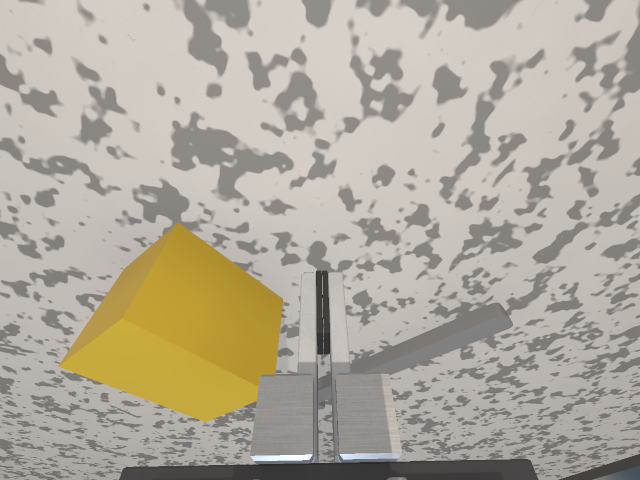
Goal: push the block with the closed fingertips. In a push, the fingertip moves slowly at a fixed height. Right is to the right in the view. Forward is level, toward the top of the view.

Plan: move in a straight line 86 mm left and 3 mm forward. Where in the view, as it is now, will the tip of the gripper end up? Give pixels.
[124, 280]

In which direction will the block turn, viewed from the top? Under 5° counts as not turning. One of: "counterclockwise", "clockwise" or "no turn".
counterclockwise

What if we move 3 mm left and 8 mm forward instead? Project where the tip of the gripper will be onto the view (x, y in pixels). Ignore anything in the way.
[315, 269]

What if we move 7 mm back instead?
[322, 293]

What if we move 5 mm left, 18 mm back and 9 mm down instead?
[311, 294]

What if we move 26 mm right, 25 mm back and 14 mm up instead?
[379, 341]

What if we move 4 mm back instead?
[322, 289]
